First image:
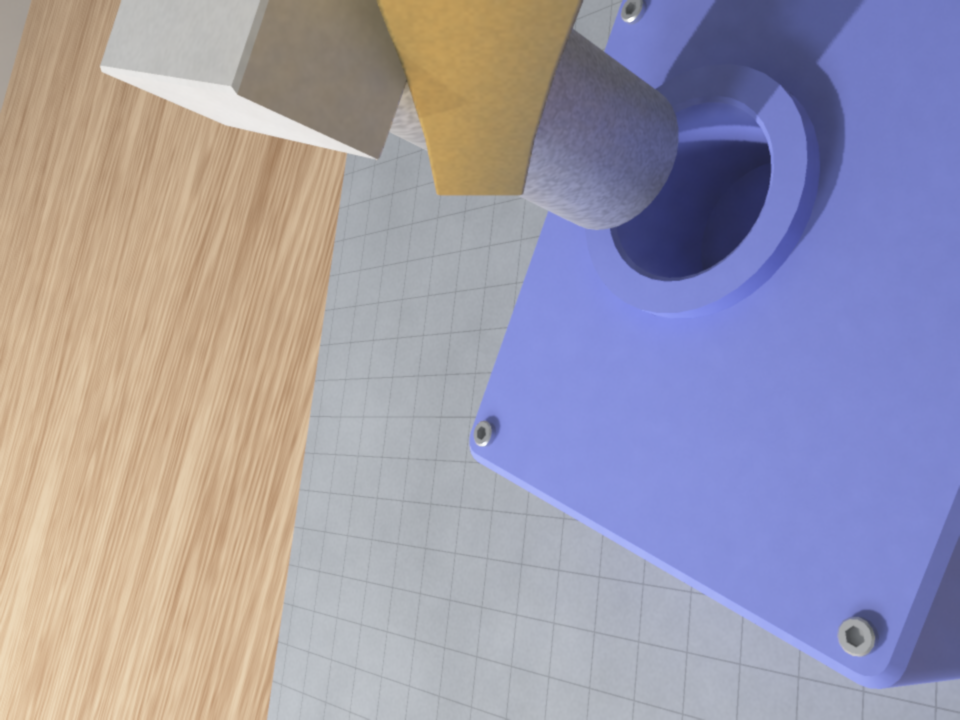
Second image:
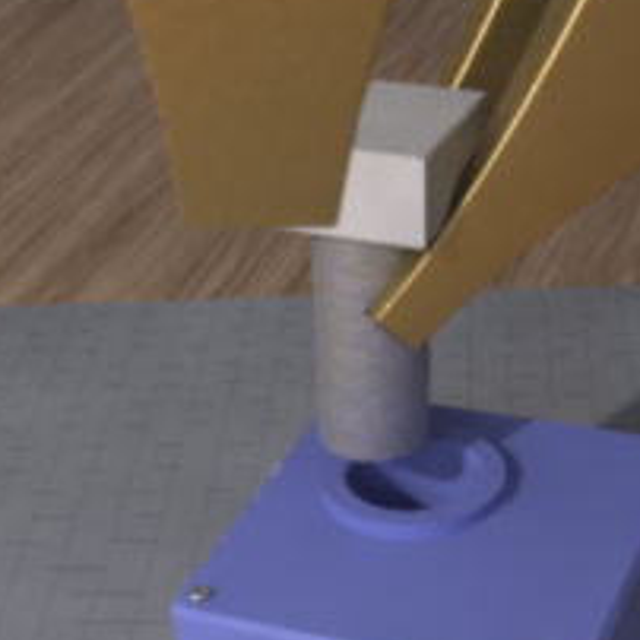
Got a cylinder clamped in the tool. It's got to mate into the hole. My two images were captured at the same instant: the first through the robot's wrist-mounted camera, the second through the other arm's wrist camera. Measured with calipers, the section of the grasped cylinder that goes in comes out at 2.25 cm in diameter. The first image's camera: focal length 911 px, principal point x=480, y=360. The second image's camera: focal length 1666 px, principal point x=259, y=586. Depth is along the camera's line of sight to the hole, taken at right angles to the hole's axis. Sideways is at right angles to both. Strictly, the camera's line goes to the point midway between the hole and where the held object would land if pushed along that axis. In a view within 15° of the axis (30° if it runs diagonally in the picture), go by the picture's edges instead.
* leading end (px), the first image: x=613, y=157
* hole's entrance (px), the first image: x=684, y=188
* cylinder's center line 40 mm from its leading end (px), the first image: x=415, y=37
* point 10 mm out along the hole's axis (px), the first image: x=644, y=165
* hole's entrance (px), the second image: x=412, y=472
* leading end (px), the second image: x=373, y=431
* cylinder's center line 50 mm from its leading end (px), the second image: x=369, y=202
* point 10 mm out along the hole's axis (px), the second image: x=410, y=430
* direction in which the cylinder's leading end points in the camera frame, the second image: [0.05, 0.80, 0.59]
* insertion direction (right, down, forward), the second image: [0.09, 0.80, 0.59]
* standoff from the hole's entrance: 8 mm
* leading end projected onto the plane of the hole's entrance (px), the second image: x=374, y=462
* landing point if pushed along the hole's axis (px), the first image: x=643, y=173
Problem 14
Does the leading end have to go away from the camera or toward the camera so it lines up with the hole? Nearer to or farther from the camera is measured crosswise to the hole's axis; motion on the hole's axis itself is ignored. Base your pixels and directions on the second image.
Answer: toward
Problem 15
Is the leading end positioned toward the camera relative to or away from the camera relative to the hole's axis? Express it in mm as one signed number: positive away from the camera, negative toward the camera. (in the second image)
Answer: +4
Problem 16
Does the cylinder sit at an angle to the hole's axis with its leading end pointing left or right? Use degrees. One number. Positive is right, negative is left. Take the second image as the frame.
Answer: -2
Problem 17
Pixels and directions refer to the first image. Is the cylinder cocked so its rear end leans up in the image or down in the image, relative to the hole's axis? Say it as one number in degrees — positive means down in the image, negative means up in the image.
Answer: -1
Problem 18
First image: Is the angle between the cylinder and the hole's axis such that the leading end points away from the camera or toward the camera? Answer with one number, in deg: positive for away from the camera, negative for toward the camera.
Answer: +1
